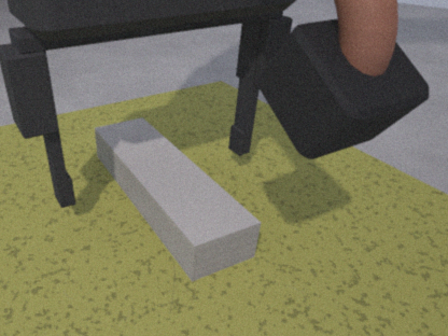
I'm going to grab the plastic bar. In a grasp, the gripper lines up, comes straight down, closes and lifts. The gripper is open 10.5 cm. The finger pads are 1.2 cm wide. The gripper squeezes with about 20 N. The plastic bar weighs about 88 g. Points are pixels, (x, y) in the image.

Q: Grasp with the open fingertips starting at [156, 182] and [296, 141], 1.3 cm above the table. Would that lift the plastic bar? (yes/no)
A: no
